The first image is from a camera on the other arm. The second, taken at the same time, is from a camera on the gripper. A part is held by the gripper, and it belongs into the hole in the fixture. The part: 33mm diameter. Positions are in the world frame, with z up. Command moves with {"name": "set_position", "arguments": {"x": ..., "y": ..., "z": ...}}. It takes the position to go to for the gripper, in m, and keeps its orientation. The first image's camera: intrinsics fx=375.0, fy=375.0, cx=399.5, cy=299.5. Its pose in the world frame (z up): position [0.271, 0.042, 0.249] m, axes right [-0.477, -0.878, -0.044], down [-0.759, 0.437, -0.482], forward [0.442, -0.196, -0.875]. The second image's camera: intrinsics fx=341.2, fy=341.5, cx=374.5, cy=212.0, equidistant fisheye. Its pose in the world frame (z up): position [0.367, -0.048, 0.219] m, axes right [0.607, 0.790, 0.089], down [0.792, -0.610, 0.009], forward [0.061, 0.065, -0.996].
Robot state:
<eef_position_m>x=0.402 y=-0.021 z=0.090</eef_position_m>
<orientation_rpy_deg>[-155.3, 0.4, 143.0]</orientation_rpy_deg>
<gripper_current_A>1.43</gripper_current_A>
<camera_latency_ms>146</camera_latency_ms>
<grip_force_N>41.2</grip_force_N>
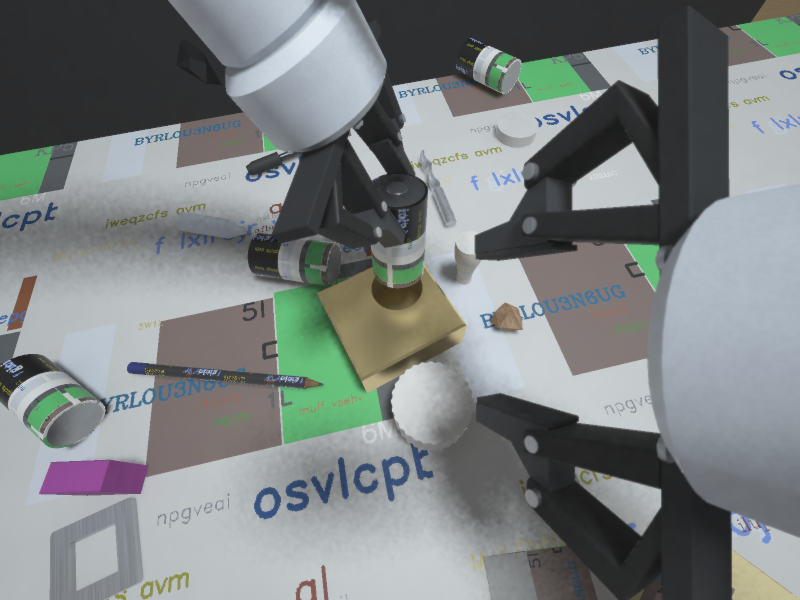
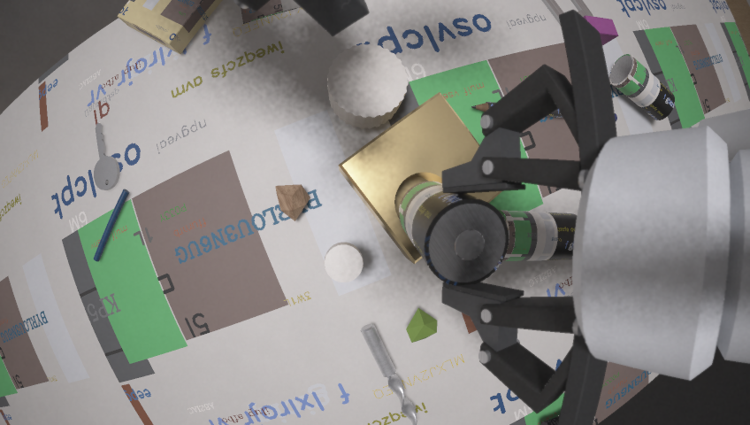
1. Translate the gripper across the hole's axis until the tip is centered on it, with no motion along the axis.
{"name": "set_position", "arguments": {"x": 0.398, "y": -0.017, "z": 0.090}}
